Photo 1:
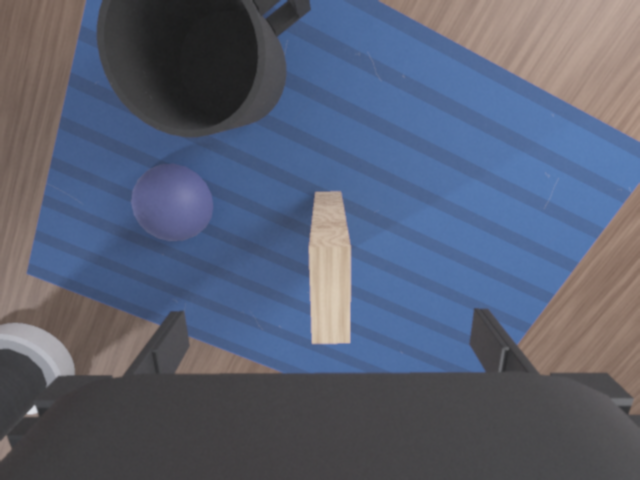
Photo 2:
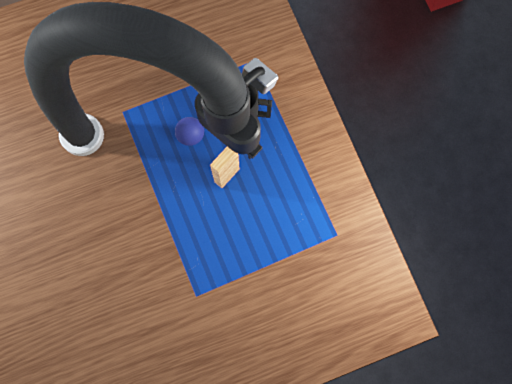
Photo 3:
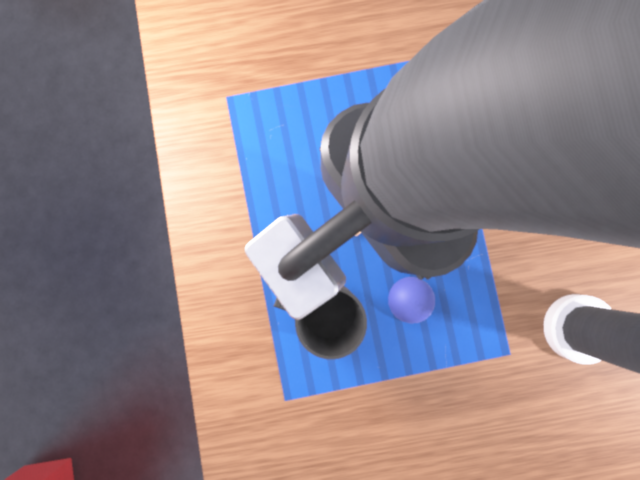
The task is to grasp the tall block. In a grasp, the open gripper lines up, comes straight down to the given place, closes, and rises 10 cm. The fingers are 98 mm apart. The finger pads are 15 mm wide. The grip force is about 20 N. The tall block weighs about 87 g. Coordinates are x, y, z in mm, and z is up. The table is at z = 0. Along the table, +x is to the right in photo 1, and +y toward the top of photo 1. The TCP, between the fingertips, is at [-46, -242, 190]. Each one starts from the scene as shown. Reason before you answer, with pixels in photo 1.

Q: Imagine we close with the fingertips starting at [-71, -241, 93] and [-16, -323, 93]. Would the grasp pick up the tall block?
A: Open fingertips: [285, 234] and [373, 352]
Their height above the table: 93 mm
Way in: clear.
The fingers overlap it by 34 mm from their tips.
They meet a corner or a slope.
That's too steep for friction to hold.
Answer: No

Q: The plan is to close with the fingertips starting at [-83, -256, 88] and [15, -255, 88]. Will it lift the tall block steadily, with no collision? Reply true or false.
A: Open fingertips: [267, 255] and [429, 253]
Their height above the table: 88 mm
Way in: clear.
The fingers overlap it by 39 mm from their tips.
Width at the pads: 22 mm
Once gripped, the pads press on it head-on.
Weight: about 87 g
Center of mass: [329, 252], 8 mm horizontally from the middle of where it's gripped
The pads can hold that.
Answer: true
